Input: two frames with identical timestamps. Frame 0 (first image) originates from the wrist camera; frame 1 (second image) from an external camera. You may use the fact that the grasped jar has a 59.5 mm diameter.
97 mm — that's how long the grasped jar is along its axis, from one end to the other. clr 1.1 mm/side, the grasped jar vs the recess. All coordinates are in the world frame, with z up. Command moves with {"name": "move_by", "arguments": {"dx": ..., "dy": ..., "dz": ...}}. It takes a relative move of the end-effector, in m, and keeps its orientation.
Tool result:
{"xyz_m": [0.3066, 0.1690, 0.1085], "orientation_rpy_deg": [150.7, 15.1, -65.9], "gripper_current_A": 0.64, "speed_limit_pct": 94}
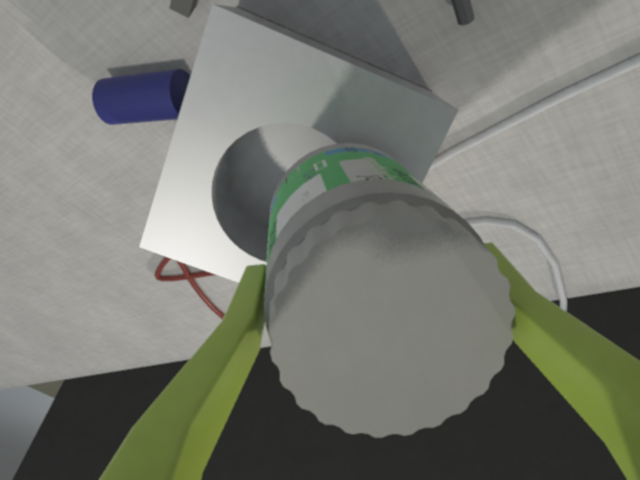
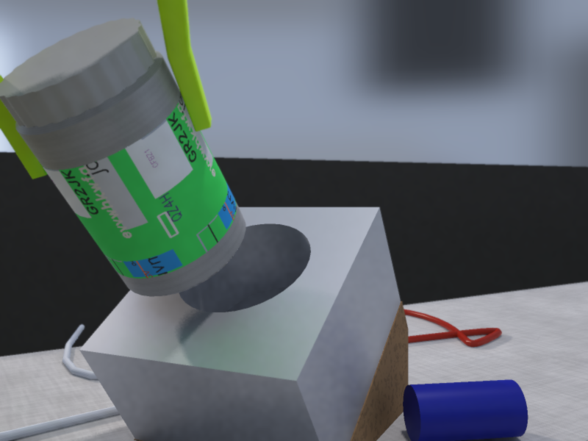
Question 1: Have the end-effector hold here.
{"name": "move_by", "arguments": {"dx": 0.0000, "dy": 0.0000, "dz": 0.0000}}
